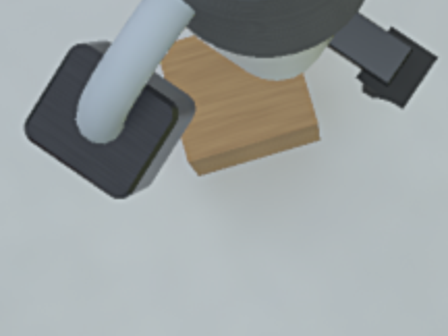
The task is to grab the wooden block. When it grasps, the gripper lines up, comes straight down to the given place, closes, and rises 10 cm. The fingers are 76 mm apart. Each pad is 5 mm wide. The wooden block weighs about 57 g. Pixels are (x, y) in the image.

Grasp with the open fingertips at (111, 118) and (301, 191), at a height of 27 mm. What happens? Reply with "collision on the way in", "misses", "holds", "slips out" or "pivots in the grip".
slips out
